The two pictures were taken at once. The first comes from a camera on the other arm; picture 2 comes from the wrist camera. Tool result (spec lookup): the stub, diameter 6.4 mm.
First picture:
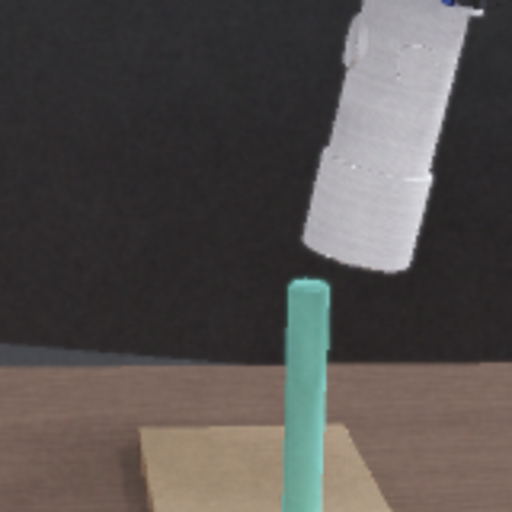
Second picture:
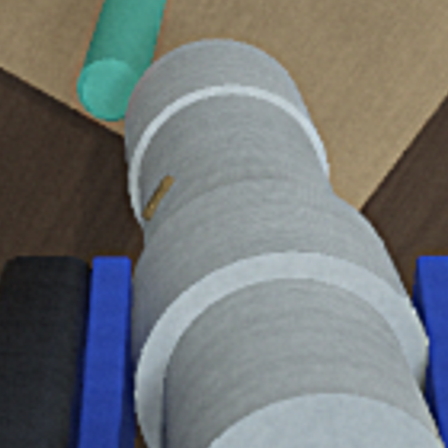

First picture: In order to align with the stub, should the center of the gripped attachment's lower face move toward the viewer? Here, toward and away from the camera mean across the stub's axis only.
no

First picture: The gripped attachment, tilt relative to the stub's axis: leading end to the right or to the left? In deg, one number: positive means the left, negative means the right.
11

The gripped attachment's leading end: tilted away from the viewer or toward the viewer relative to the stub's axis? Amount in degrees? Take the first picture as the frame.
away, 1 degree

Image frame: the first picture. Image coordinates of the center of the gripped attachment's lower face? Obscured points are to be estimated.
(355,253)

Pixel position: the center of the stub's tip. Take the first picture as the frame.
(309,282)

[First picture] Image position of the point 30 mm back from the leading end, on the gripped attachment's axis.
(405,54)

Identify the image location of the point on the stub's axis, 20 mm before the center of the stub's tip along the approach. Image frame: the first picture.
(313,154)

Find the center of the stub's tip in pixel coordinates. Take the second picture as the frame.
(109,93)

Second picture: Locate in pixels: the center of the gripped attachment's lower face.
(214,127)

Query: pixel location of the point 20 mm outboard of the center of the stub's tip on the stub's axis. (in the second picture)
(81,194)

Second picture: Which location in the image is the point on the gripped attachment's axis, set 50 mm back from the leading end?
(285,388)

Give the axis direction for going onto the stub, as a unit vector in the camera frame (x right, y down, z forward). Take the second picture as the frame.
[0.05, -0.54, 0.84]

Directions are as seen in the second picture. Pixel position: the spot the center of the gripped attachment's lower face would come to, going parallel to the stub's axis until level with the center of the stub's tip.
(219,95)

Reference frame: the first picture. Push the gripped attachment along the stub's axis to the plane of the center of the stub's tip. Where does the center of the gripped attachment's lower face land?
(353,297)

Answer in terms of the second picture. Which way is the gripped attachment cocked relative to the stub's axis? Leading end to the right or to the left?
left

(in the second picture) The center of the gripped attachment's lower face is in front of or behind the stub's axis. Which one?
in front

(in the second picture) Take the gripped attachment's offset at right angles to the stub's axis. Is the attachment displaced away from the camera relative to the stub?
No
